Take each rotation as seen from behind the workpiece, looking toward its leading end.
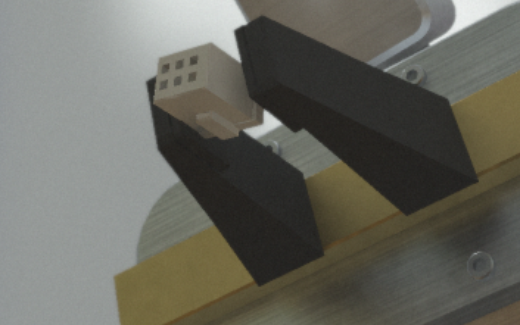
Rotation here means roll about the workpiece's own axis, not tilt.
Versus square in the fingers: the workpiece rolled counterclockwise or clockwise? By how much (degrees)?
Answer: Counterclockwise, 18°
